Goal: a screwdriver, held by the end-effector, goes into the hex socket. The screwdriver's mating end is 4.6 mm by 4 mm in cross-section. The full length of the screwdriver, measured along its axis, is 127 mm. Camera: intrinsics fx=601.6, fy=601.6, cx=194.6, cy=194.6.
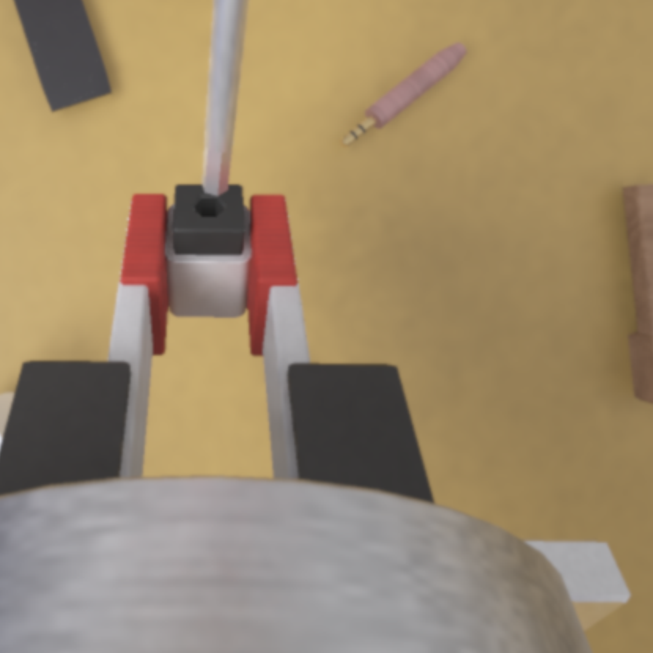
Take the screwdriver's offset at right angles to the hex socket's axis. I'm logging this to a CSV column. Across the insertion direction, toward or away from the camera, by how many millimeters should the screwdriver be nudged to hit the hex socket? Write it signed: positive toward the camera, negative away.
1.5
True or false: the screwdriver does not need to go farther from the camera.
True
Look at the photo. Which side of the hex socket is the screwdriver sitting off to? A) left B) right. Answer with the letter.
B
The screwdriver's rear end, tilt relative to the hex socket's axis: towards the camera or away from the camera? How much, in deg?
0°
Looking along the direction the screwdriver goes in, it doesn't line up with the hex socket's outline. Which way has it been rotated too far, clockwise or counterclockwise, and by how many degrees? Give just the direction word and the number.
clockwise 19
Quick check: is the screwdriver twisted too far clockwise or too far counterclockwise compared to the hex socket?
clockwise
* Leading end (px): (214,187)
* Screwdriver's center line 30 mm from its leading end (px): (228,31)
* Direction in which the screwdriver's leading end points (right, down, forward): [-0.04, 0.69, 0.72]
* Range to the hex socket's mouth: 10.4 cm
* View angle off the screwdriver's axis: 45°
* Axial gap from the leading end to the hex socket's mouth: 3.0 mm
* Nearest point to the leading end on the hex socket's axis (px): (208,193)
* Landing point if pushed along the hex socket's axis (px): (214,199)
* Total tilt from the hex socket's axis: 3°
